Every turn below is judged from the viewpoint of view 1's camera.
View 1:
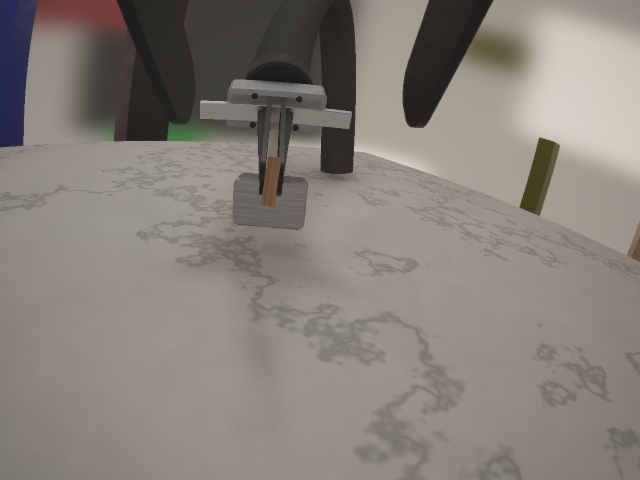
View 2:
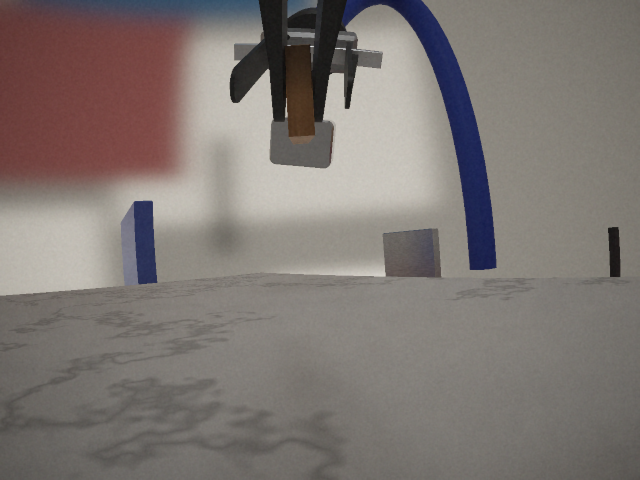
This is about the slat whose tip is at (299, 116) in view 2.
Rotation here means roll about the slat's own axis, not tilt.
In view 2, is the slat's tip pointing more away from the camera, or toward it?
away

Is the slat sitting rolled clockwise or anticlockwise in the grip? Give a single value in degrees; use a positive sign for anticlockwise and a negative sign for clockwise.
-5

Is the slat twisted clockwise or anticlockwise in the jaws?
clockwise
